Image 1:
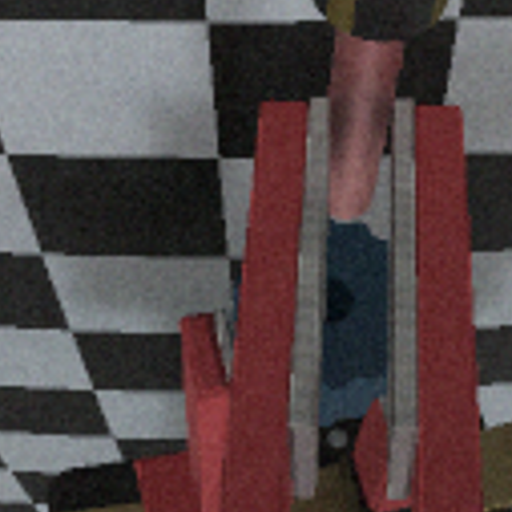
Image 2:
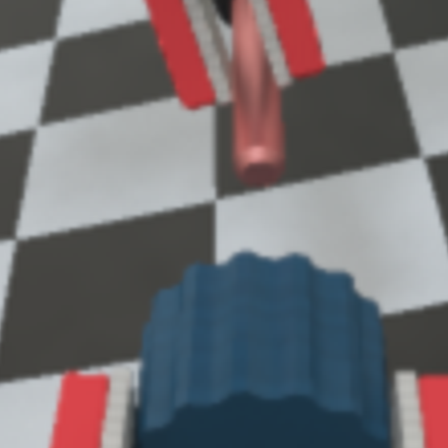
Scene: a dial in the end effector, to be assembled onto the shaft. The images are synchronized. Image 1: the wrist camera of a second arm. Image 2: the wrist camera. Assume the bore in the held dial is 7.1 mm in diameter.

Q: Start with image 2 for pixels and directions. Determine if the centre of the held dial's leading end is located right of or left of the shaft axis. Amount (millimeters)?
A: 0.1 mm left
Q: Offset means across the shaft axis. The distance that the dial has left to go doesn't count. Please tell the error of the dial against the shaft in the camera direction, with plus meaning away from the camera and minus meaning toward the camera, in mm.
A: -1.3 mm
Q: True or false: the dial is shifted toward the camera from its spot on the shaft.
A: True
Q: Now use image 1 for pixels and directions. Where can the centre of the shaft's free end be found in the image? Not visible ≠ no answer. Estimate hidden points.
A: x=344, y=198
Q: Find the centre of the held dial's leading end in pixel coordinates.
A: x=329, y=300
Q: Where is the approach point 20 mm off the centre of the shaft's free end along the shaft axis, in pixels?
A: x=333, y=262
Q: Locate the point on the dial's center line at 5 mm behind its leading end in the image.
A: x=326, y=312
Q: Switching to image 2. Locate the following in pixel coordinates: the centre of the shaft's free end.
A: x=259, y=173
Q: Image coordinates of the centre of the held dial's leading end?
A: x=264, y=336
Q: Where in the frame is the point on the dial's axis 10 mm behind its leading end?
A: x=263, y=404
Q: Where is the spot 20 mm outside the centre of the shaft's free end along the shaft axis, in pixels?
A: x=263, y=279
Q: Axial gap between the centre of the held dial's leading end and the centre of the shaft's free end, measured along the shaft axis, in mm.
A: 30.6 mm
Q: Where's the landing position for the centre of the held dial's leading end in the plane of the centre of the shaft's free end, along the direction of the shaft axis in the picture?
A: x=258, y=165
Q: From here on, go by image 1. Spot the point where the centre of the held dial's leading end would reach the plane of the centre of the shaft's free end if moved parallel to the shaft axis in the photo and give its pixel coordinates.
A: x=345, y=207
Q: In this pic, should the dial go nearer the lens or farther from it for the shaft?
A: Farther
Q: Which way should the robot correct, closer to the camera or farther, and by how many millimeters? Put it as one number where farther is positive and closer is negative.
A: +1.3 mm
